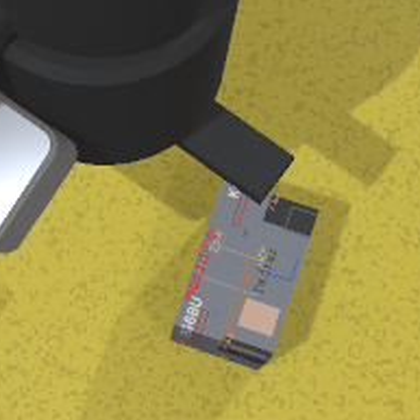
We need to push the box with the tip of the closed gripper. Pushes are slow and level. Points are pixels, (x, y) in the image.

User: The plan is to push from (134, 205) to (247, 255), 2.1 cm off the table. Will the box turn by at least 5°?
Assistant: Yes
